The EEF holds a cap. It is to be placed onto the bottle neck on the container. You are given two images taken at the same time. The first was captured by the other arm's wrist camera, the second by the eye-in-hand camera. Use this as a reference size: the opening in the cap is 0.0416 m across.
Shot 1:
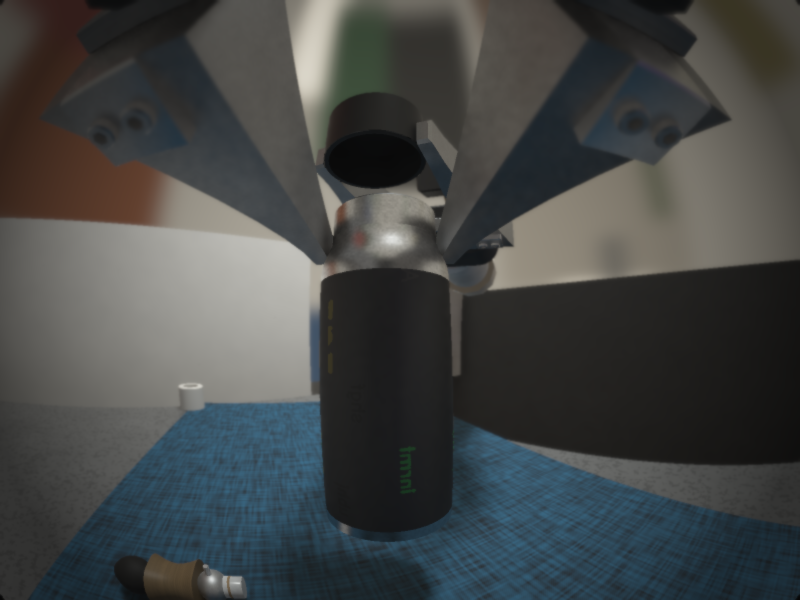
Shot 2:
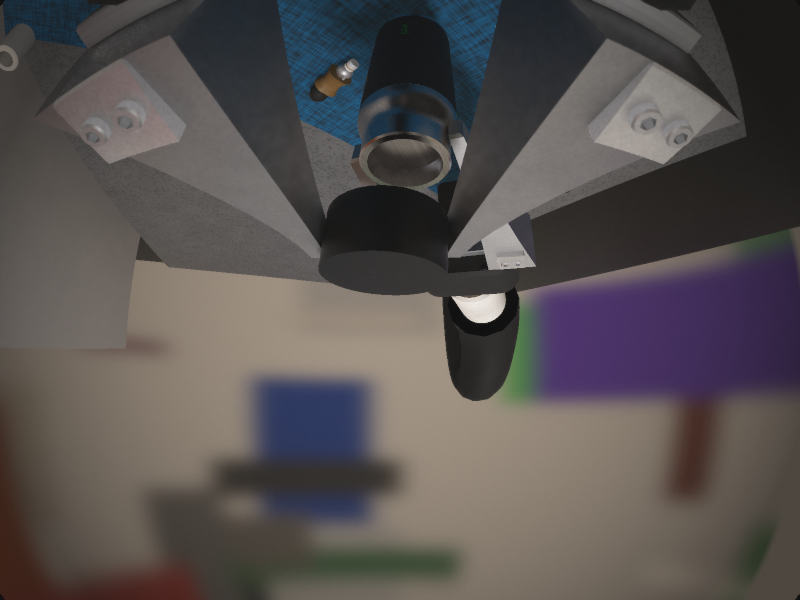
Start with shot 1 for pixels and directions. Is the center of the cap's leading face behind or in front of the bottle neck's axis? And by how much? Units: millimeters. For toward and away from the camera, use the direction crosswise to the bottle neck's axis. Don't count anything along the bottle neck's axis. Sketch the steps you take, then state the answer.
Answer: Shot 1: leading end at (374, 163), bottle neck at (384, 216)
Shot 2: leading end at (387, 219), bottle neck at (404, 165)
Let g be the gap along the axis, d the offset away from shot 1's camera, and s the offset to the right in shot 1
s ≈ -4.4 mm
In shot 1 it looks 24.7 mm out along the axis: 0.9 g - 0.44 d - 0.01 s = 24.7
In shot 2 it looks -5.5 mm across the axis (right is positive): -0.43 d + 0.9 s = -5.5
Solving: g = 29.1 mm, d = 3.6 mm
So: 3.6 mm behind
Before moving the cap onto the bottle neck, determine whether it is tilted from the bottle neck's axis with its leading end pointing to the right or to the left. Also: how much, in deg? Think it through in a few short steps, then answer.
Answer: Leading end at (374, 163)
20 mm back along its center line: (375, 131)
If it were straight, that would be at (375, 131)
The difference has a component of 0.0 px to the right
At about 2.09 px/mm, that's 0.0 / 2.09 = 0.0 mm
Its tail end leans asin(0.0 / 20) = 0° that way
So: 0 degrees
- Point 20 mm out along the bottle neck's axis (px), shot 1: (384, 175)
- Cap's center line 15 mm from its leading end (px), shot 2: (384, 255)
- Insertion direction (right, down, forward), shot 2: [0.05, -0.96, 0.26]
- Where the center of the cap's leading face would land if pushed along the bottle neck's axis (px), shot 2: (392, 162)
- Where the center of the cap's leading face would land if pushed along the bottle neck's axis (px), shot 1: (373, 220)
